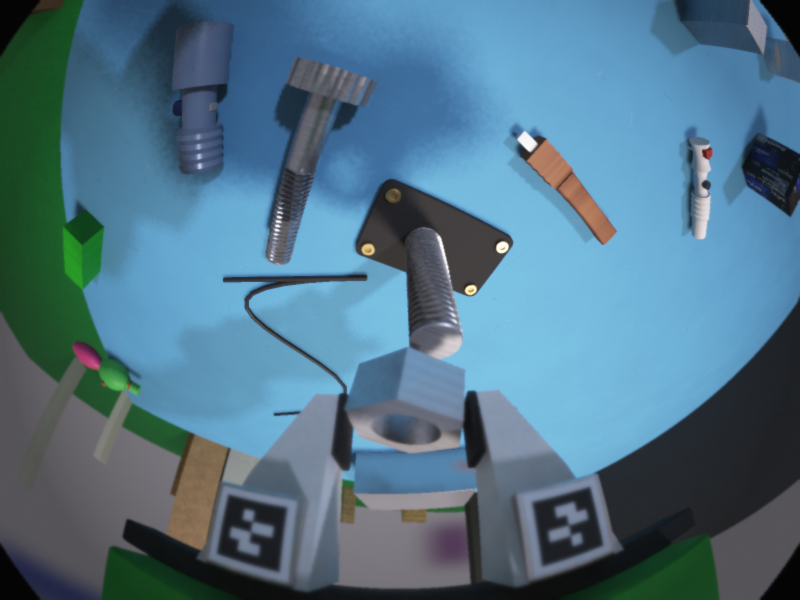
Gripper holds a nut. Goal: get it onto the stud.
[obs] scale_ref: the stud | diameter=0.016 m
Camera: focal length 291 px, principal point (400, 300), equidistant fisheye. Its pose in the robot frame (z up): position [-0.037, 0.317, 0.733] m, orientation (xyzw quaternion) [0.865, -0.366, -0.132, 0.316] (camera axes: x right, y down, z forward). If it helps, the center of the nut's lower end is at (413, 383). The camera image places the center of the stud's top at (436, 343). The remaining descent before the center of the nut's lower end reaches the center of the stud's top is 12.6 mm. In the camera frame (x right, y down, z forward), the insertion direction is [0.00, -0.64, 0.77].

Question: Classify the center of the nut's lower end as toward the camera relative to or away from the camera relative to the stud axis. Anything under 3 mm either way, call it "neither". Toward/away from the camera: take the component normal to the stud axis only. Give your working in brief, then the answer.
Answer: Leading end at (413, 383), stud at (436, 343)
Gap along the axis ≈ 12.6 mm
Pushed straight on, it lands at (411, 346)
Its miss has a component of 1.1 px away from the camera
Scale that way ≈ 2.31 px/mm
Offset = 1.1 / 2.31 = 0.5 mm
So: neither
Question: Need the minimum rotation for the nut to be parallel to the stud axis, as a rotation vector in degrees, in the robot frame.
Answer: [7, 7, 0]
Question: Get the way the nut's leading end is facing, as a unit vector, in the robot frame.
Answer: [0.12, -0.12, -0.99]
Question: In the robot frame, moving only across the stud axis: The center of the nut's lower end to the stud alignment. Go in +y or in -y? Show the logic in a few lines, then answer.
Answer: Move right ≈ 7.0 mm, along [0.77, -0.63, 0.00]
Move away from the camera ≈ -0.5 mm, along [-0.63, -0.77, 0.00]
y: 7.0 × -0.63 + -0.5 × -0.77 = -4.0 mm
So: -y
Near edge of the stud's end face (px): (435, 325)
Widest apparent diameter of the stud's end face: 51 px
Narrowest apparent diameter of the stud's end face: 33 px
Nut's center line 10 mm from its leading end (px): (407, 417)
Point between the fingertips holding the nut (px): (407, 404)
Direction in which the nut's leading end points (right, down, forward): [0.17, -0.64, 0.75]
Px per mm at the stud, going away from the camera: 2.3
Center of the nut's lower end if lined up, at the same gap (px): (440, 380)
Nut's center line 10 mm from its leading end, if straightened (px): (414, 418)
